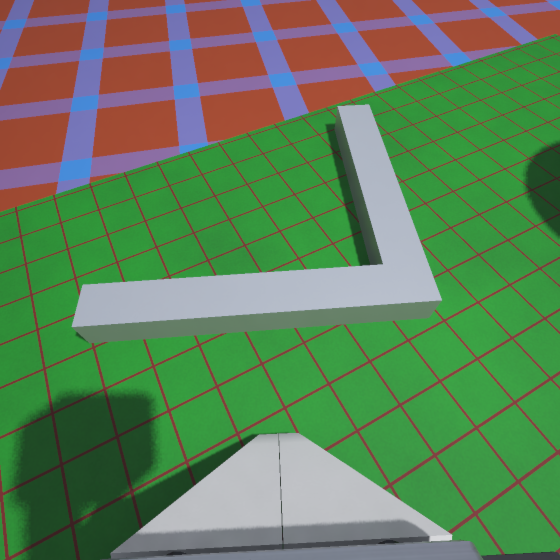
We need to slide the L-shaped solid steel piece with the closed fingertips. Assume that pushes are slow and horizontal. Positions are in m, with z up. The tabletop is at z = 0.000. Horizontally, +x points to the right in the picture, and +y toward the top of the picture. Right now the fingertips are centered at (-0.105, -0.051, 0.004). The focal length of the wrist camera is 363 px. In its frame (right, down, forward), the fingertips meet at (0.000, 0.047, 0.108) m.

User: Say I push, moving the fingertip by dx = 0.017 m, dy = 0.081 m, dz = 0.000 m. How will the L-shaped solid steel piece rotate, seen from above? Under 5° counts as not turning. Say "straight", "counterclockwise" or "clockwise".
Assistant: straight

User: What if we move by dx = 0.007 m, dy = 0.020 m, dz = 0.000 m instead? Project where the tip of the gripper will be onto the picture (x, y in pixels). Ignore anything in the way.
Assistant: (300, 373)

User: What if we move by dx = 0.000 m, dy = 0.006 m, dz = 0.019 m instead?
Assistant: (278, 400)
